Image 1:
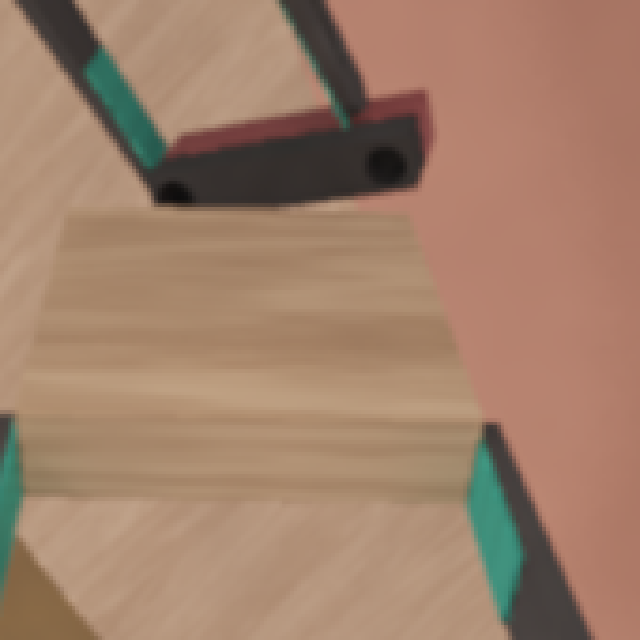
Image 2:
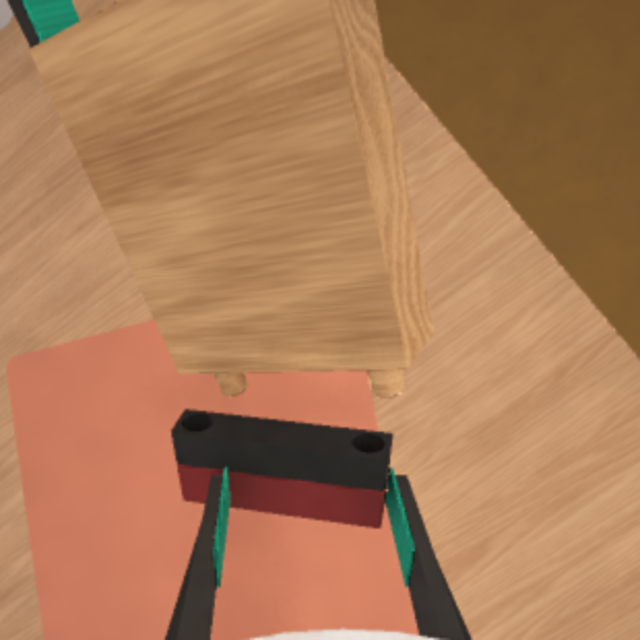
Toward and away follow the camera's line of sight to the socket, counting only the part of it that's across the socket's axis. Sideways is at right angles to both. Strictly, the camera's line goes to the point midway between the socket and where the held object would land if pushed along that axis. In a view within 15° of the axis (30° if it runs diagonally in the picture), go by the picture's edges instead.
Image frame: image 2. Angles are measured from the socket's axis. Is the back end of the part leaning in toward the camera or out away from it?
away
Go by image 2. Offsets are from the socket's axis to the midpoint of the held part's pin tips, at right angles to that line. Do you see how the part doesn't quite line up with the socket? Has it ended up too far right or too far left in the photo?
It's ended up too far right.
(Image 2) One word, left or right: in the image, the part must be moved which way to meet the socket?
left
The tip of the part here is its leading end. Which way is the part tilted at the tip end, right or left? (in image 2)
Right
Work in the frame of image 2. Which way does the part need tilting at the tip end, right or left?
Left
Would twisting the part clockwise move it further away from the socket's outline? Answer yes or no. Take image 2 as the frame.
Yes
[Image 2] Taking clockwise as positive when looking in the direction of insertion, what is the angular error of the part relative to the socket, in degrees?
17°
